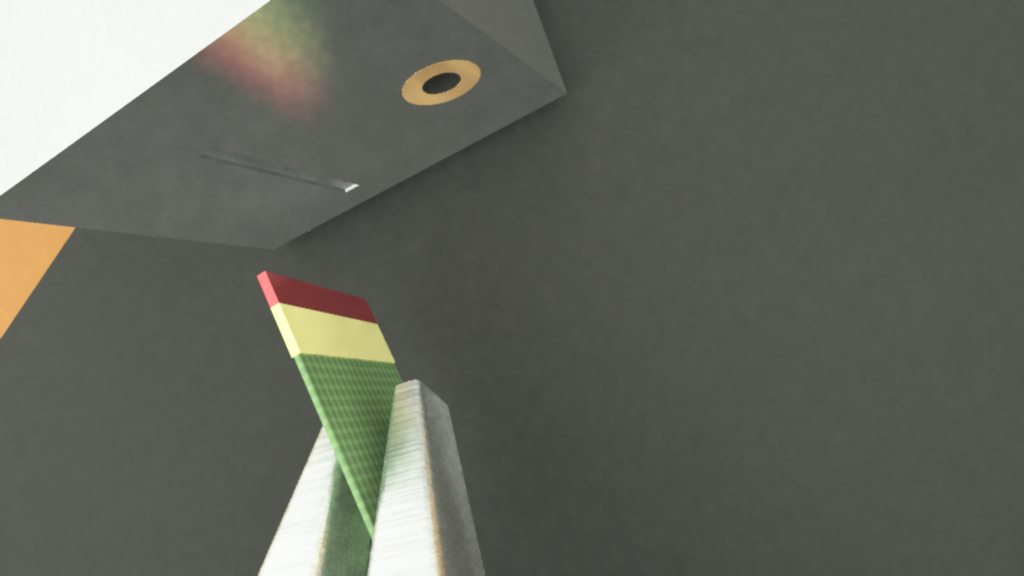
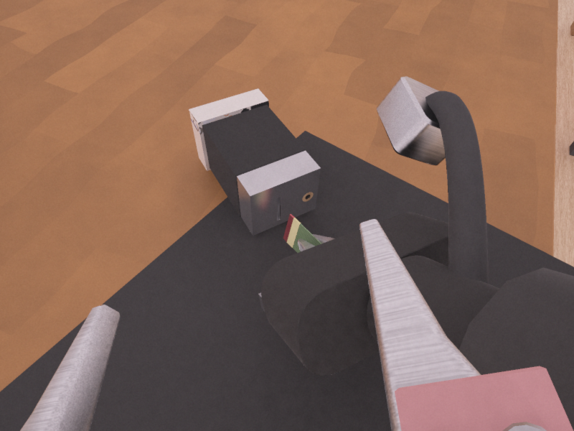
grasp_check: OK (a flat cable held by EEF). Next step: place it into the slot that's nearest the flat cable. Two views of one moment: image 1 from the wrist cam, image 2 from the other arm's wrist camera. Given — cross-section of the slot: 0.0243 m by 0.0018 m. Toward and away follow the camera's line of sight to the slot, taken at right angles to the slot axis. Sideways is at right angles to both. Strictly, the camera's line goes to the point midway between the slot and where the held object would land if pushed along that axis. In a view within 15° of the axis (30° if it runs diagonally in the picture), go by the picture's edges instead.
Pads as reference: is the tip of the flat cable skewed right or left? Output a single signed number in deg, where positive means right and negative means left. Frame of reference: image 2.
-13
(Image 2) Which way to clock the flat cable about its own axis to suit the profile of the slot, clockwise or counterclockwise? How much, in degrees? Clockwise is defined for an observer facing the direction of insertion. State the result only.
Counterclockwise, 12 degrees
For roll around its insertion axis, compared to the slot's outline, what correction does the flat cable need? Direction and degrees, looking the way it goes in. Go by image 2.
Counterclockwise 12°
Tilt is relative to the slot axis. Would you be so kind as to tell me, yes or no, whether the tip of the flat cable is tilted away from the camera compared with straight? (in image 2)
No
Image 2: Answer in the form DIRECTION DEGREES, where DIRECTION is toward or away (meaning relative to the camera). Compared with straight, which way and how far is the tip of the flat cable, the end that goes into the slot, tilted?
toward 4
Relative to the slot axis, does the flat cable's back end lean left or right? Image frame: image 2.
Right
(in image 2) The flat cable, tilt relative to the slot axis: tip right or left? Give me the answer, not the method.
Left
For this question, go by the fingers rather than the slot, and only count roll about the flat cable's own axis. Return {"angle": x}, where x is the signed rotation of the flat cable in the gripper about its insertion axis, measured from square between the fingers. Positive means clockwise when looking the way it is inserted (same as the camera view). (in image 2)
{"angle": 8}
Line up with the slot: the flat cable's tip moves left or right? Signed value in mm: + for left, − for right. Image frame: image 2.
-2.5
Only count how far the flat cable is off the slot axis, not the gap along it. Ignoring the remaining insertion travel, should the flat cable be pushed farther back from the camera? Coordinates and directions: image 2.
No.
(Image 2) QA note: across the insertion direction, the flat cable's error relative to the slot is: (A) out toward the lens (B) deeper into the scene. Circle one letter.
B
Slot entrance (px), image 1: [288, 172]
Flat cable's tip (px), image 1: [318, 288]
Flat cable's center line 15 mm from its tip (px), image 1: [367, 397]
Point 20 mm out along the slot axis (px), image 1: [330, 325]
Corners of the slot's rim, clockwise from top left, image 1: [202, 156], [213, 149], [355, 185], [346, 191]
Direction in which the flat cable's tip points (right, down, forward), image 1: [-0.45, -0.86, 0.25]
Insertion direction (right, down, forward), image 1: [-0.31, -0.93, 0.19]
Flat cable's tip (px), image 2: [286, 226]
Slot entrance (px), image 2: [279, 209]
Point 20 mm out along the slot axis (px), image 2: [293, 229]
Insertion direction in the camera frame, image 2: [-0.50, -0.69, 0.53]
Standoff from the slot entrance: 14.5 mm
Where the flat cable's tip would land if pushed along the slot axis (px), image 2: [276, 211]
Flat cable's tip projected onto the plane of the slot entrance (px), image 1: [288, 182]
